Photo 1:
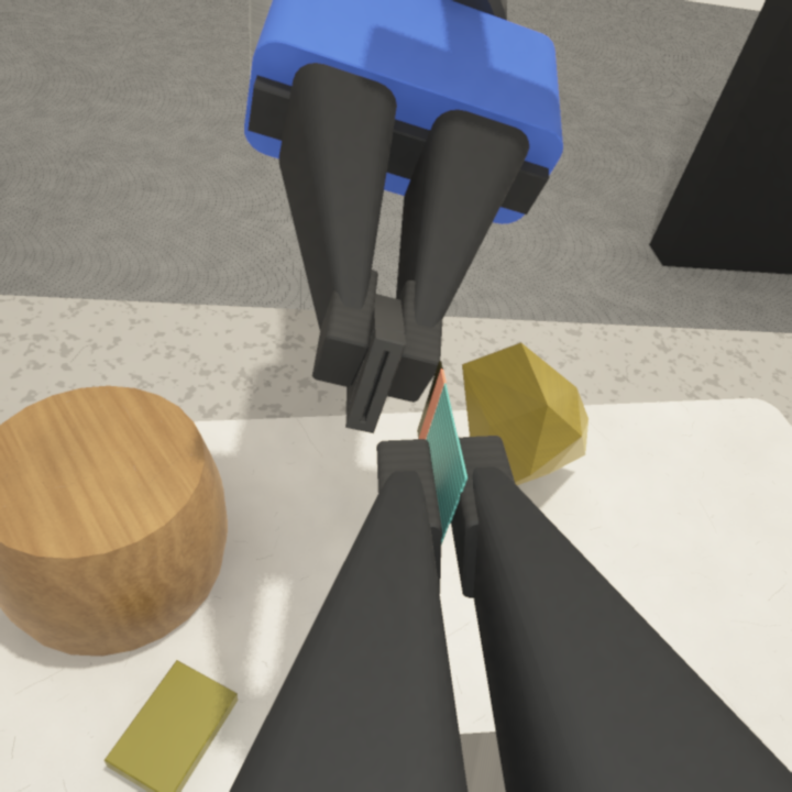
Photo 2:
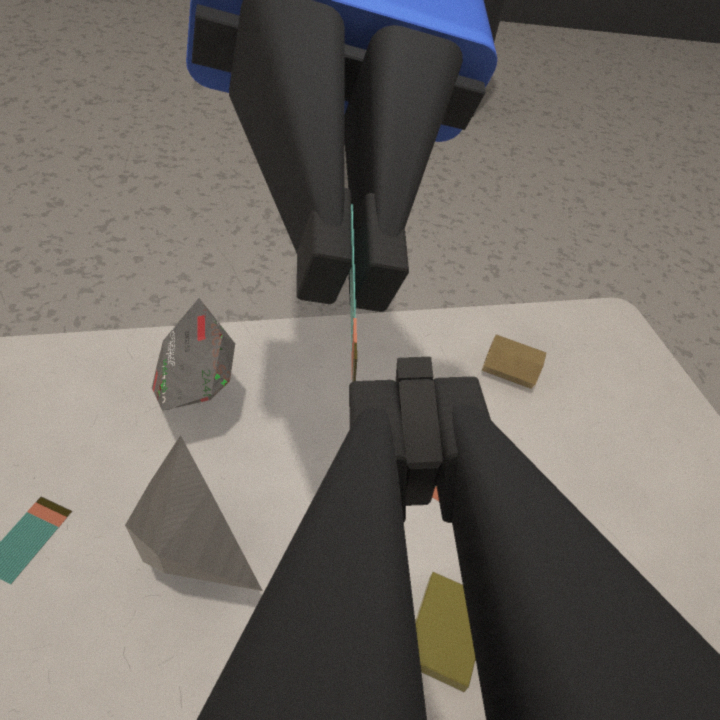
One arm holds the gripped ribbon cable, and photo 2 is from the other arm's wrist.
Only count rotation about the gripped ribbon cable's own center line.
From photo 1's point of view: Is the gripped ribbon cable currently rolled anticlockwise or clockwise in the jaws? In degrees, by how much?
15° clockwise

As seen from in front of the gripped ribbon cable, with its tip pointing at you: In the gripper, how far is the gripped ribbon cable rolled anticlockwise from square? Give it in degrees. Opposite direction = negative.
15

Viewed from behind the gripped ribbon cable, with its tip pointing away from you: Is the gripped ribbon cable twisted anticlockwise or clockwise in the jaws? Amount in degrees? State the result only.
15° clockwise

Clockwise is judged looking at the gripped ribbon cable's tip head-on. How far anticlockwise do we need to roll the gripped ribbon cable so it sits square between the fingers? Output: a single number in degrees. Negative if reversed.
-15

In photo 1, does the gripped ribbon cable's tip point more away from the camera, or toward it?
Away
